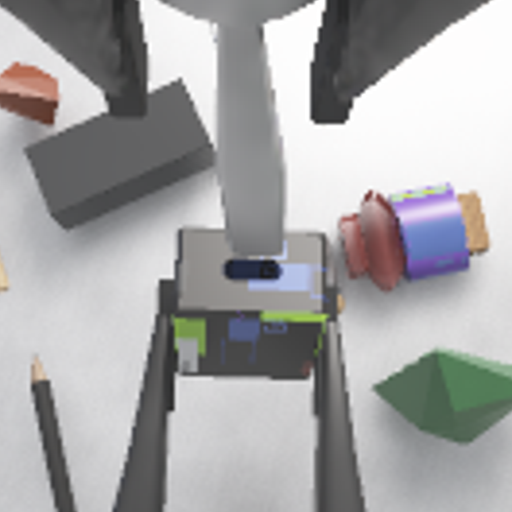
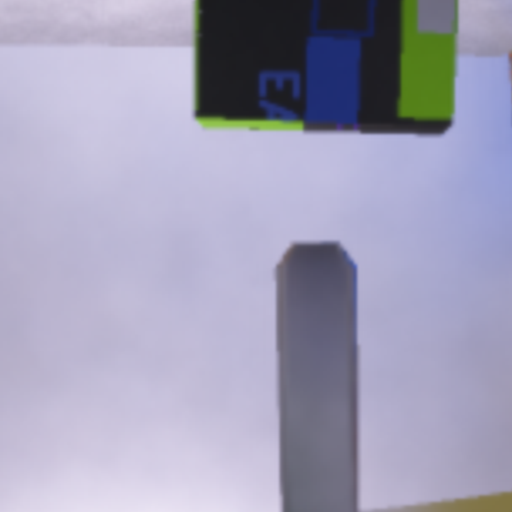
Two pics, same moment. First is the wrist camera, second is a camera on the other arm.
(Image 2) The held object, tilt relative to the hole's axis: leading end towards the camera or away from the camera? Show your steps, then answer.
Leading end at (315, 242)
30 mm back along its center line: (318, 419)
If it were straight, that would be at (308, 405)
The difference has a component of 17.2 px towards the camera
At about 2.63 px/mm, that's 17.2 / 2.63 = 6.5 mm
Its tail end leans asin(6.5 / 30) = 13° that way, so its leading end points away from the camera
Answer: Away
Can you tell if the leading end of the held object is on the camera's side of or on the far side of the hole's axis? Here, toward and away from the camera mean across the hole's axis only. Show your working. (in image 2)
Image 2: leading end at (315, 242), hole at (321, 121)
Image 1: leading end at (257, 250), hole at (252, 270)
Let g be the gap along the axis, d the offset away from image 2's camera, and s the offset to the right in image 2
s ≈ -0.4 mm
In image 2 it looks 19.9 mm out along the axis: 0.99 g - 0.14 d = 19.9
In image 1 it looks 4.8 mm out along the axis: 0.45 g + 0.89 d - 0.05 s = 4.8
Solving: g = 19.5 mm, d = -4.5 mm
Answer: Camera's side
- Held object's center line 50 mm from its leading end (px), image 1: (252, 180)
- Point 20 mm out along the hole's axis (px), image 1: (255, 232)
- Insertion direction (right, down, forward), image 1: [0.04, 0.46, 0.89]
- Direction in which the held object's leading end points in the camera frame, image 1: [0.11, 0.26, 0.96]
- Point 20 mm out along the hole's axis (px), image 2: (317, 238)
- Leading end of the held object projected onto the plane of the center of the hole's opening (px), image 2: (318, 125)
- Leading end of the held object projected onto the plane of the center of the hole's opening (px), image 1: (253, 286)
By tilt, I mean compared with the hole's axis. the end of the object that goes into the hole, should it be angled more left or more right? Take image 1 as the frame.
left
